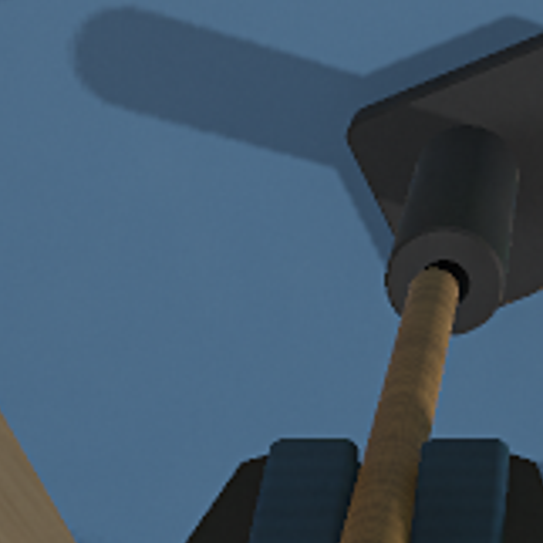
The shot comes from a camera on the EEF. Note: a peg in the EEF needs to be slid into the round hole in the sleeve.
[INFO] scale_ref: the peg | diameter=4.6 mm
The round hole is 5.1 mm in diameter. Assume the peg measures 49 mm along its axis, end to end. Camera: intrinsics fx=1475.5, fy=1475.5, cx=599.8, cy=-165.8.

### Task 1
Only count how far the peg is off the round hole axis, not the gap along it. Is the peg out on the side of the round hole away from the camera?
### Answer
No
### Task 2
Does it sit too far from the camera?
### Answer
No.
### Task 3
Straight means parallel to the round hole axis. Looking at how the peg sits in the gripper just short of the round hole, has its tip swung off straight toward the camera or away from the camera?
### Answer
Its tip has swung 3° away from the camera.
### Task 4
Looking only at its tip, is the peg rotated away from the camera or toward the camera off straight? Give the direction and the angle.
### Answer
Away from the camera, 3°
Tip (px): (433, 291)
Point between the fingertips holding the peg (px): (393, 474)
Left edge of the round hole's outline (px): (419, 278)
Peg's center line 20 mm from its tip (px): (407, 404)
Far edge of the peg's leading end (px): (429, 314)
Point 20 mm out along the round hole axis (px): (420, 397)
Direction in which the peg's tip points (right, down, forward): [-0.01, -0.14, 0.99]
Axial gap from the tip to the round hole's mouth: 9.9 mm
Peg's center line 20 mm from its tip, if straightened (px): (406, 417)
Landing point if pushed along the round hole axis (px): (444, 241)
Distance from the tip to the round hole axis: 4.5 mm
